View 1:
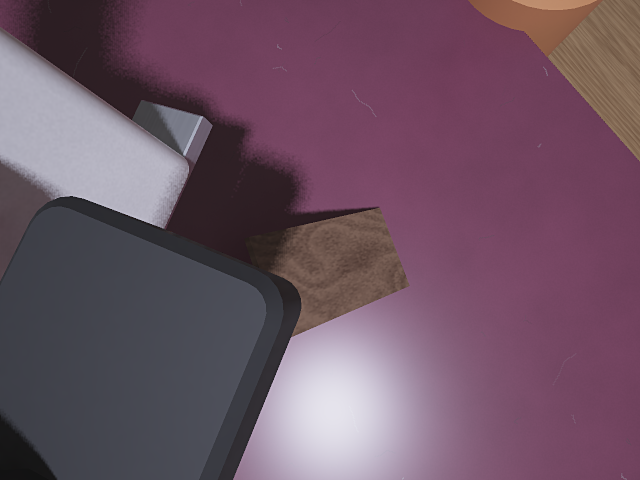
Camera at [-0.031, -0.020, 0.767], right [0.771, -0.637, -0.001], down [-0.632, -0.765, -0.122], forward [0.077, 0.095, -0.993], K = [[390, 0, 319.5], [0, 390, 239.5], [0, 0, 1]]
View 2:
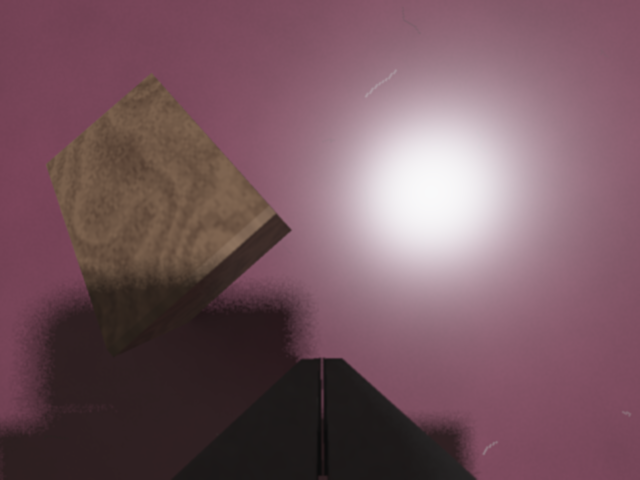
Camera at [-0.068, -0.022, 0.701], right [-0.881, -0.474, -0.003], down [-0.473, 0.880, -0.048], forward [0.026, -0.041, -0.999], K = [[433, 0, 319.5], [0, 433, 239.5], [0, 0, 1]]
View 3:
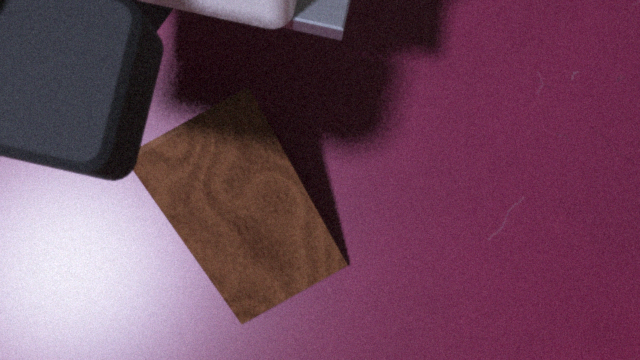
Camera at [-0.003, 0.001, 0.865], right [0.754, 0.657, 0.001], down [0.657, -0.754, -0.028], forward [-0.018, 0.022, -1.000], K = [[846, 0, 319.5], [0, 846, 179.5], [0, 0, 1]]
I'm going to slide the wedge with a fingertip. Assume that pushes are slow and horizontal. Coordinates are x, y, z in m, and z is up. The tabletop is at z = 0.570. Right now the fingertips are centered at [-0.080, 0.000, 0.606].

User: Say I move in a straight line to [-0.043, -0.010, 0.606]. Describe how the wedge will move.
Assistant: It slides along with almost no turn.
